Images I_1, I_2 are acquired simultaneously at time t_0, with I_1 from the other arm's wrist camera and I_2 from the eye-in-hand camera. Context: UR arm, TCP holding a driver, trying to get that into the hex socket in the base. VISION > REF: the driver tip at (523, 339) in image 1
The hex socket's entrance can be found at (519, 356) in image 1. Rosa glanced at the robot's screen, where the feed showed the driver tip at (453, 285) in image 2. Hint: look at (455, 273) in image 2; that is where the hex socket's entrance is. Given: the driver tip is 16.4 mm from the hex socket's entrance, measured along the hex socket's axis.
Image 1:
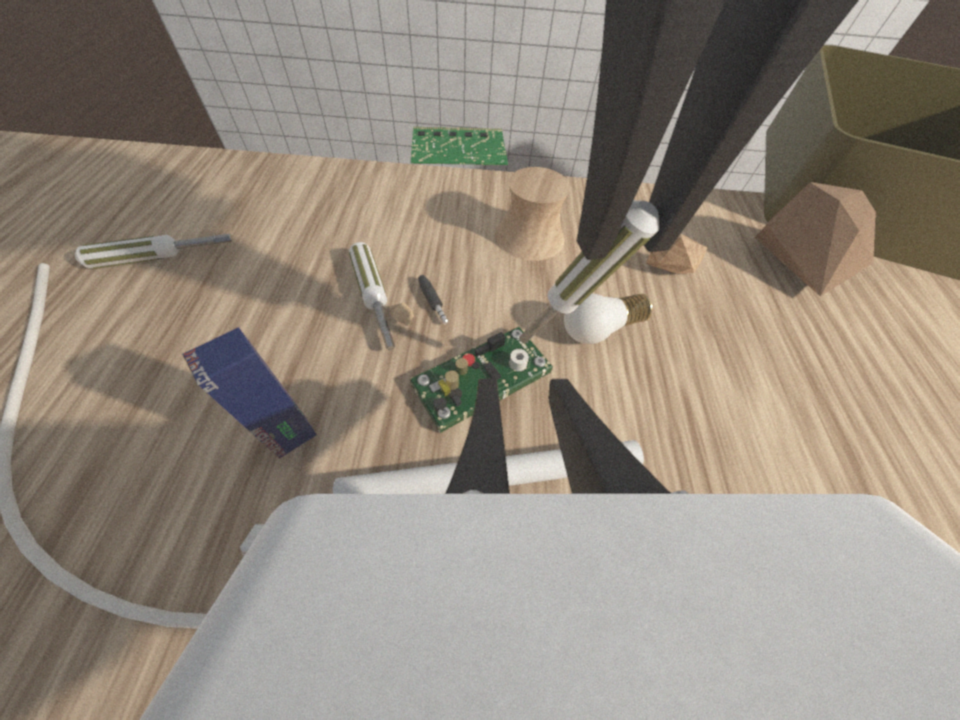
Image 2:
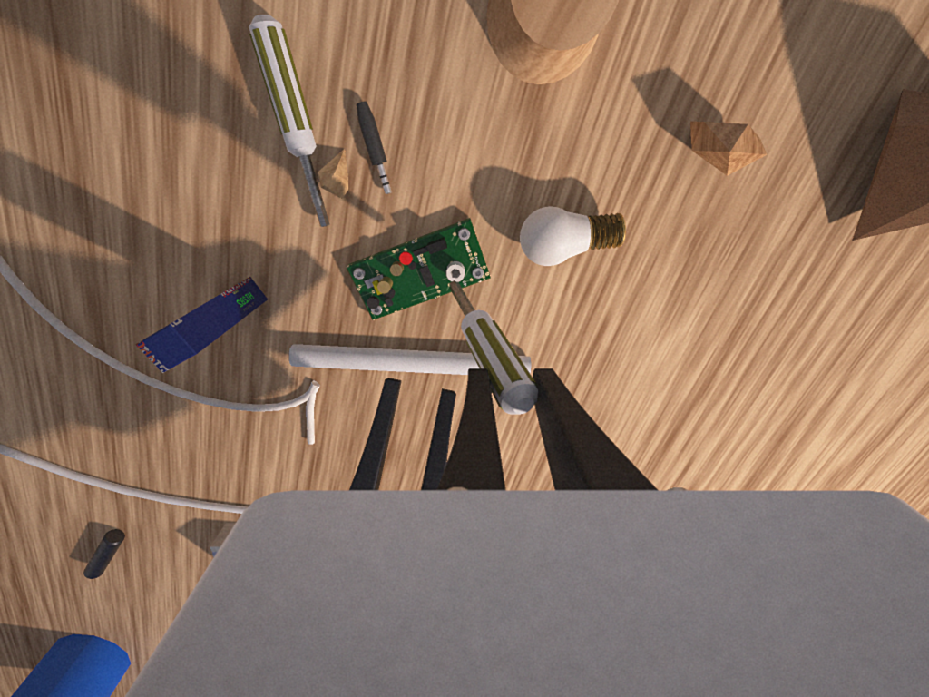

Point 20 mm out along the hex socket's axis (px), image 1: (525, 333)
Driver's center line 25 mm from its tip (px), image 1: (548, 313)
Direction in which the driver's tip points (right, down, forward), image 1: [-0.35, 0.42, 0.84]
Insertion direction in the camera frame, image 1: [-0.05, 0.56, 0.83]
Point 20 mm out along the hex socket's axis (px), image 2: (455, 284)
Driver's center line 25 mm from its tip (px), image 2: (468, 311)
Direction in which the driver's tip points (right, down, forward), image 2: [-0.28, -0.57, 0.77]
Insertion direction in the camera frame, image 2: [-0.01, -0.43, 0.90]
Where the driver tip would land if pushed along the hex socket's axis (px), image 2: (454, 275)
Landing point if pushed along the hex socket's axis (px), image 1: (518, 358)
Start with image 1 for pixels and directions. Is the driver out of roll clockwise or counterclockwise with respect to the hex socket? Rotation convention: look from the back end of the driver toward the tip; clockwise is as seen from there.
Clockwise
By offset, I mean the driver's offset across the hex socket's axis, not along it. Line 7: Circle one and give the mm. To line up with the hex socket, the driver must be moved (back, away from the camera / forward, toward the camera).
Back, away from the camera, 1 mm
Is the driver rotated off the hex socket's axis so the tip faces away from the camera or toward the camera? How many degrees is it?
2.7° away
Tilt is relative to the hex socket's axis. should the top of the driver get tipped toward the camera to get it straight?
no
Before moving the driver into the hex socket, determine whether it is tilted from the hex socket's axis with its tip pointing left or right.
Left
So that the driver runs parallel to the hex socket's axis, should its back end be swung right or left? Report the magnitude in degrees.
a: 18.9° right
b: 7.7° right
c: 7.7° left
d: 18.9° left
d
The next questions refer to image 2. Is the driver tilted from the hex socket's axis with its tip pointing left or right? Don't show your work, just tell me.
Left
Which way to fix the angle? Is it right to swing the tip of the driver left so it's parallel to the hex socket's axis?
No
